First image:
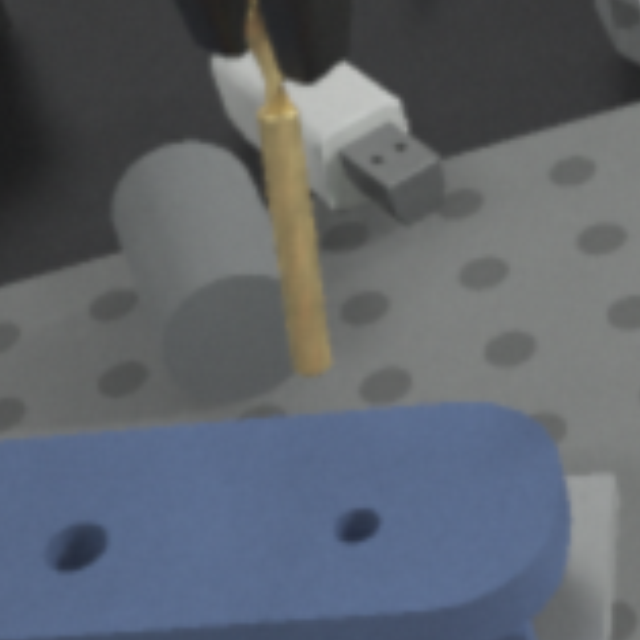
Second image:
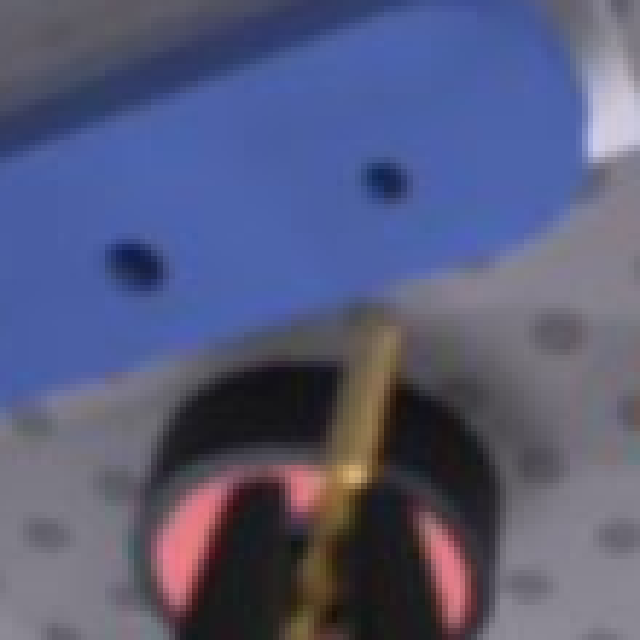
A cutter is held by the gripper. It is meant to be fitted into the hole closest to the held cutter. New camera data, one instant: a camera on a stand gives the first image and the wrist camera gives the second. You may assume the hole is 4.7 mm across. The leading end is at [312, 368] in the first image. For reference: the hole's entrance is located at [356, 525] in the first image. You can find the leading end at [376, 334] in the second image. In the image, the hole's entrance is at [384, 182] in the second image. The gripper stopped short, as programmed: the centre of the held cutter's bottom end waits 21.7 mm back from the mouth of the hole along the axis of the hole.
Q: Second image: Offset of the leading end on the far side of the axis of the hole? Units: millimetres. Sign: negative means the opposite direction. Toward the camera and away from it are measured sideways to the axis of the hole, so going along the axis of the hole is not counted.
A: 0
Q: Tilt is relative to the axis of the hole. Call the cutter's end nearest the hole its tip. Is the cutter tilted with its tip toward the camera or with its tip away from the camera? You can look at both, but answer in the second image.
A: It's tilted 12° with its tip away from the camera.
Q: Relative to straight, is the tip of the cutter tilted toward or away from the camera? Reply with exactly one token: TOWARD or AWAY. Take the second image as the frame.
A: AWAY
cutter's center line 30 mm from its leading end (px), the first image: [270, 57]
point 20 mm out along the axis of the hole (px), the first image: [305, 374]
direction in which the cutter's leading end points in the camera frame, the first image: [0.04, 0.86, 0.51]
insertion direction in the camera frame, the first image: [0.16, 0.74, 0.65]
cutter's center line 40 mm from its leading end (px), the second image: [315, 600]
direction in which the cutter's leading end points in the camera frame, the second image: [0.15, -0.52, 0.84]
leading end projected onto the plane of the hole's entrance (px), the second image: [402, 189]
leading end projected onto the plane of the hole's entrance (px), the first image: [368, 534]
